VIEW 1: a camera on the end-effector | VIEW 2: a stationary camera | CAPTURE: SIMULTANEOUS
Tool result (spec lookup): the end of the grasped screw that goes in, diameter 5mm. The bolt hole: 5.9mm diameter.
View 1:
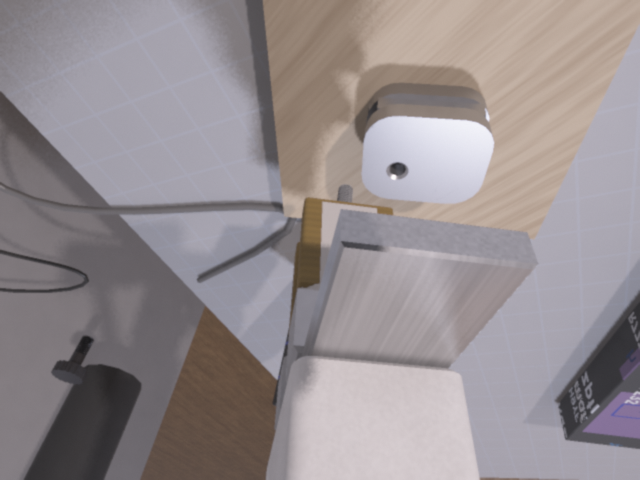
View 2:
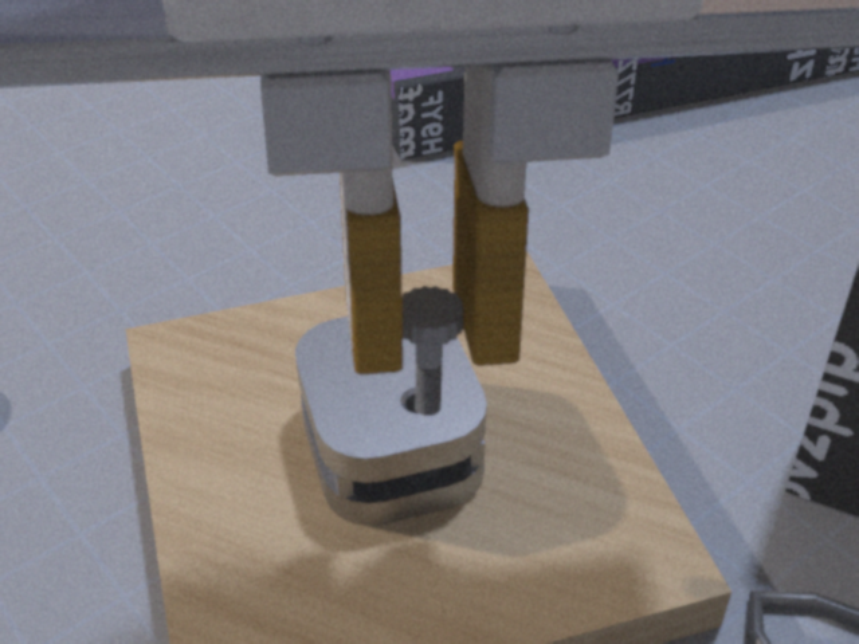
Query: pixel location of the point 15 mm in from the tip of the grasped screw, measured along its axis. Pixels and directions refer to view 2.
(429, 346)

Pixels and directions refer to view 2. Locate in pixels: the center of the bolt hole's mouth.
(419, 400)

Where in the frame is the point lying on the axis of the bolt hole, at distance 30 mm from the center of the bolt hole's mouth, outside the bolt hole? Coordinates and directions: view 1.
(394, 231)

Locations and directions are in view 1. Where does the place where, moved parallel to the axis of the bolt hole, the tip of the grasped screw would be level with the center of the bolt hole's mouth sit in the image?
(350, 160)

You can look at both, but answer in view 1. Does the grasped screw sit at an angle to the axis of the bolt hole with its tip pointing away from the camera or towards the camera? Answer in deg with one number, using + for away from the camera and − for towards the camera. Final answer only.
-2

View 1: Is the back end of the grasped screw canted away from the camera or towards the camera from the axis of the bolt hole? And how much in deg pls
2° away

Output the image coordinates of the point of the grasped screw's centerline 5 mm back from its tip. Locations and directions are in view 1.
(344, 199)

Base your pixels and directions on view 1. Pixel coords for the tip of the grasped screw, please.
(345, 189)

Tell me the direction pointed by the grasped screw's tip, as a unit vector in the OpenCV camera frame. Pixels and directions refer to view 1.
[0.11, -0.75, 0.65]

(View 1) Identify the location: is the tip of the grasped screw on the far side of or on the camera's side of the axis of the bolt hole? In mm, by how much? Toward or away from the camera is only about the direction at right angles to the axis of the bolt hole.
3 mm to the camera's side

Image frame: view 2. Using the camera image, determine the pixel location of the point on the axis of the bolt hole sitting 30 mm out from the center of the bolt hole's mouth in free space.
(416, 289)

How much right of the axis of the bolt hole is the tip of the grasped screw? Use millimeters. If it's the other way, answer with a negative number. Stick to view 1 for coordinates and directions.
-17

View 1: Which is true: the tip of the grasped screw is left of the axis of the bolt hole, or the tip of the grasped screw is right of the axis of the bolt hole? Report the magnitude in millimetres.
17 mm left

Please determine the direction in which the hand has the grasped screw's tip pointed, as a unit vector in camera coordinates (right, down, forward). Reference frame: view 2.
[-0.01, 0.77, 0.64]

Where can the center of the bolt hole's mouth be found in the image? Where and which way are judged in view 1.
(397, 170)

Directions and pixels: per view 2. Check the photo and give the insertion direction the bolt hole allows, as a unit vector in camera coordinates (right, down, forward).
[0.01, 0.75, 0.67]

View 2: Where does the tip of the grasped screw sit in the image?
(428, 407)

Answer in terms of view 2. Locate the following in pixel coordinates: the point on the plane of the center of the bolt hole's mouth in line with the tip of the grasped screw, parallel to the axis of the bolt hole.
(428, 462)

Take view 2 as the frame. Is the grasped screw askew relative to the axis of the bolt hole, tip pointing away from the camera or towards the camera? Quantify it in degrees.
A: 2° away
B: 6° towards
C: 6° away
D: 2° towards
D
